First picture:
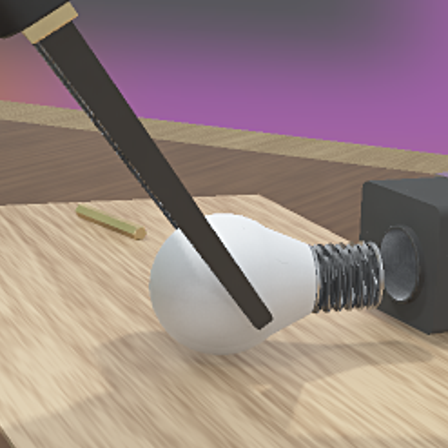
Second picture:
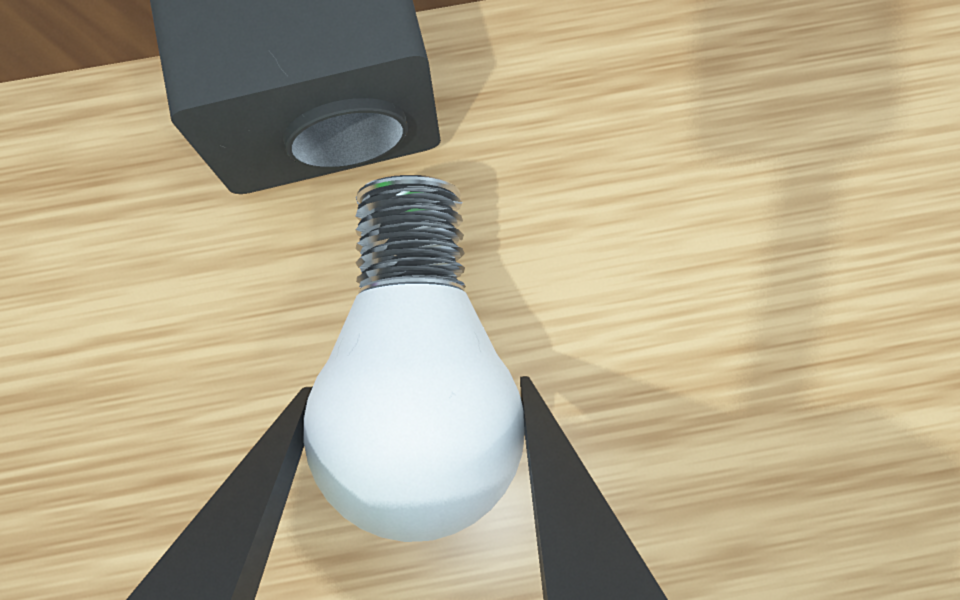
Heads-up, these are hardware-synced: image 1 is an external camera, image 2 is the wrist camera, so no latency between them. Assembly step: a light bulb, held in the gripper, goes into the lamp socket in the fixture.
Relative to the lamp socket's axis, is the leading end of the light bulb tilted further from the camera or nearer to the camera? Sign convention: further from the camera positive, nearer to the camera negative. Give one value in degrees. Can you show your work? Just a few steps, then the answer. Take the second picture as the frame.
If it were straight, the light bulb would be seen about 68° from end-on
It's seen about 70° from end-on
Its back end leans 70 - 68 = 2° further from the camera, so its leading end points nearer to the camera
Answer: -2
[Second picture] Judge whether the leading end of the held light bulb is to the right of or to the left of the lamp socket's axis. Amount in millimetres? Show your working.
Leading end at (408, 192), lamp socket at (347, 141)
Gap along the axis ≈ 17.1 mm
Pushed straight in, it lands at (393, 129)
Its miss has a component of 46.7 px to the right
Scale that way ≈ 4.08 px/mm
Offset = 46.7 / 4.08 = 11.4 mm
Answer: Right, 11.4 mm
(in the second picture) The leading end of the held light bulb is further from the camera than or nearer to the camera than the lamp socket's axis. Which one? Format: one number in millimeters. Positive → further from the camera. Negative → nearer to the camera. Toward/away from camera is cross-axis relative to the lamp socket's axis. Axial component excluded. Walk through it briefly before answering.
The second picture: leading end at (408, 192), lamp socket at (347, 141)
The first picture: leading end at (374, 275), lamp socket at (397, 264)
Let g be the gap along the axis, d the offset away from the second picture's camera, and s the offset to the right in the second picture
s ≈ 11.4 mm
In the second picture it looks 14.8 mm out along the axis: 0.9 g + 0.44 d - 0.01 s = 14.8
In the first picture it looks 3.0 mm across the axis (down is positive): 0.95 d + 0.32 s = 3.0
Solving: g = 16.9 mm, d = -0.7 mm
Answer: -0.7
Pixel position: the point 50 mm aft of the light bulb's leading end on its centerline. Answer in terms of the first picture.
(240, 283)
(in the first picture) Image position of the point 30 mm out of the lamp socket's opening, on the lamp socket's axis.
(328, 271)
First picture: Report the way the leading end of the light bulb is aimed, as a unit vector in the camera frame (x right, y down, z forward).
[0.89, -0.02, 0.45]
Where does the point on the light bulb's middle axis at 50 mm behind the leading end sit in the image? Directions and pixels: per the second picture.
(414, 399)
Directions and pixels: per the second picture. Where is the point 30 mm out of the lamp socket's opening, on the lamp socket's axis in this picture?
(373, 254)
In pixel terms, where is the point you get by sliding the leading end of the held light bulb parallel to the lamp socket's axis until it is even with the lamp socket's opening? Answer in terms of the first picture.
(413, 271)
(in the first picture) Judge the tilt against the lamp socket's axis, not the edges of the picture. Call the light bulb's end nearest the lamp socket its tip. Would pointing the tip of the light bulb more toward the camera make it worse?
Yes
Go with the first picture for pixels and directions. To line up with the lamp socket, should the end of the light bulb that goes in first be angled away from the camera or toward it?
away
